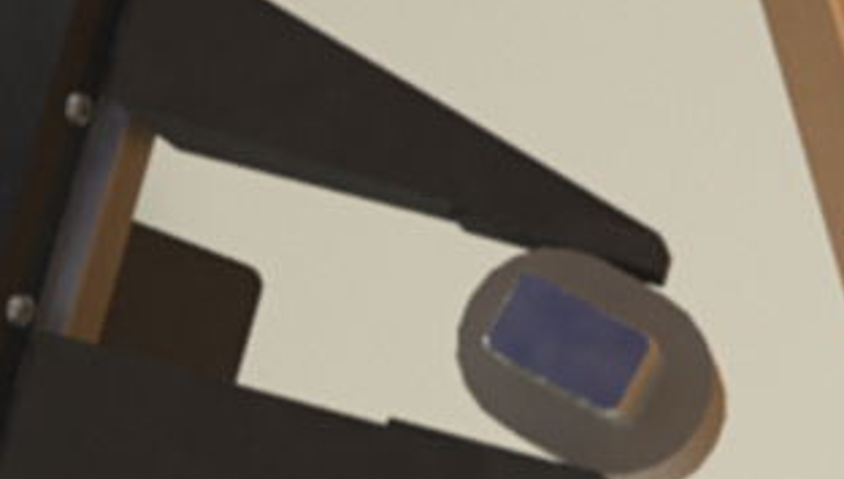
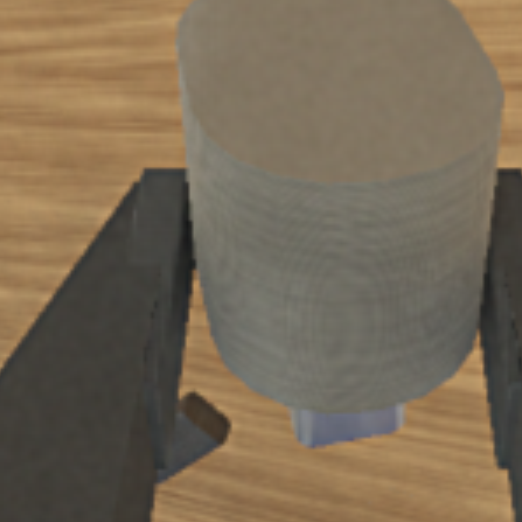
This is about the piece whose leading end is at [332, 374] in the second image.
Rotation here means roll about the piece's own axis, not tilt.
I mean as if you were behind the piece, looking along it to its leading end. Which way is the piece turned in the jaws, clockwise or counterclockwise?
counterclockwise

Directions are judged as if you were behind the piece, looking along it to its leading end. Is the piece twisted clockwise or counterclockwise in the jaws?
counterclockwise
